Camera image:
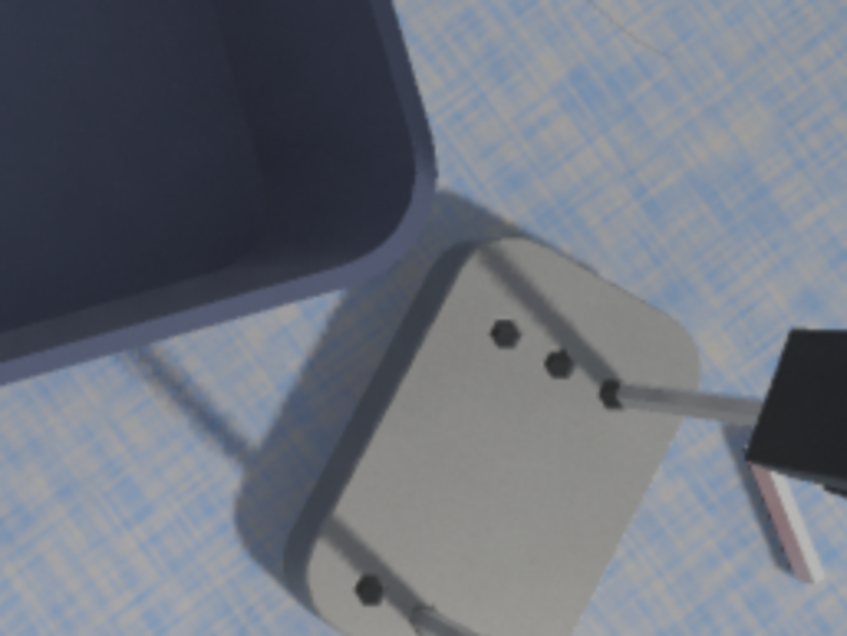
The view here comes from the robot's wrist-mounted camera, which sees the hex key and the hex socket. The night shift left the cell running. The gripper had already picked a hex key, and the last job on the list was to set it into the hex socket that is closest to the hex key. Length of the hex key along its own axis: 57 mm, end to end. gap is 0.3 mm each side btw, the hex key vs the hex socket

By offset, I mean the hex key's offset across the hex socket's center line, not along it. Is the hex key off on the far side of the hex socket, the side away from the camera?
Yes
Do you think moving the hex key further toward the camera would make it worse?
No
